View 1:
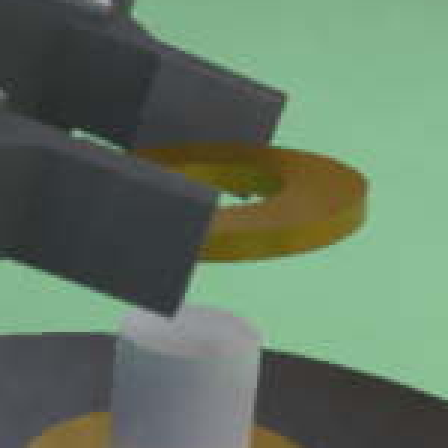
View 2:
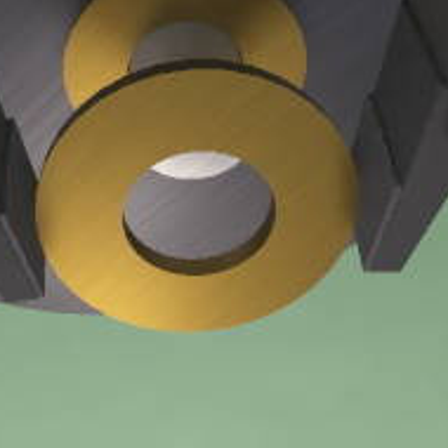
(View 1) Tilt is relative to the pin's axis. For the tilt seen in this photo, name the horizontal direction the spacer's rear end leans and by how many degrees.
Left, 6.0°
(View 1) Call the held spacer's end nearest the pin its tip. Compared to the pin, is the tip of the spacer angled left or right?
Right.
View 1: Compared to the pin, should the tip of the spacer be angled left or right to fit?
Left.
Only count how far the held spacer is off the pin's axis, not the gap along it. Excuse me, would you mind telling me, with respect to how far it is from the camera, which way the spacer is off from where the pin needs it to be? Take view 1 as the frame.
Too near the camera
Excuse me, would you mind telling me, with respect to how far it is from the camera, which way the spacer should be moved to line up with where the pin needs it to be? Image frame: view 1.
Farther from the camera
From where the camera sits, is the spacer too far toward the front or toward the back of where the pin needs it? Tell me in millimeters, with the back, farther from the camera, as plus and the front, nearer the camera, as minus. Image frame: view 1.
-1 mm
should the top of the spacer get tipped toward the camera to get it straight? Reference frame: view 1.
yes
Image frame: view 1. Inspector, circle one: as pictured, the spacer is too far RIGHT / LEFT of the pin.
Right
